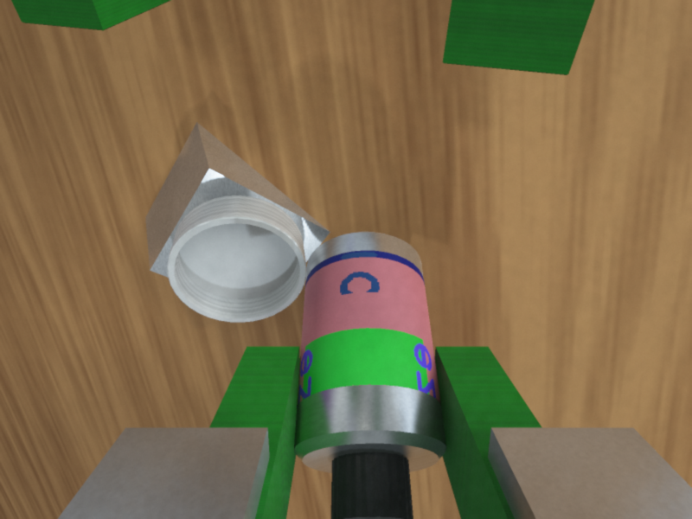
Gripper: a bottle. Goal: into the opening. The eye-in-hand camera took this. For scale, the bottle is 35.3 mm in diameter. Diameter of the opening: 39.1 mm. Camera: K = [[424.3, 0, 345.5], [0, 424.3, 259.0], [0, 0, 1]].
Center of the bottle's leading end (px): (363, 264)
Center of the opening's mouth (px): (239, 275)
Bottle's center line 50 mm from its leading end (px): (369, 430)
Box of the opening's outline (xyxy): [174, 223, 300, 318]
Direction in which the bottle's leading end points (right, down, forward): [0.00, -0.79, 0.61]
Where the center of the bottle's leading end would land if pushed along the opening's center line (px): (359, 252)
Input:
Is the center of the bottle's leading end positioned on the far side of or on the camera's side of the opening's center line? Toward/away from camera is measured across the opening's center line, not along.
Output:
Camera's side
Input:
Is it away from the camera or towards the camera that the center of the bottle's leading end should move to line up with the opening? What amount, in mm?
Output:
Away, 3.6 mm
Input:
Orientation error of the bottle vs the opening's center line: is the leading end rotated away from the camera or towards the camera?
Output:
Towards
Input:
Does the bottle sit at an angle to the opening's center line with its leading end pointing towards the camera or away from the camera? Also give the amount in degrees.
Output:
Towards, 15 degrees
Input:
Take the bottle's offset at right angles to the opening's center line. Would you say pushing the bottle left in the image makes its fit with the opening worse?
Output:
No
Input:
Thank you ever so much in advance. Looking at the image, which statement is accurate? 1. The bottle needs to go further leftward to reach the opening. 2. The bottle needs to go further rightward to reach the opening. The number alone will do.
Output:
1
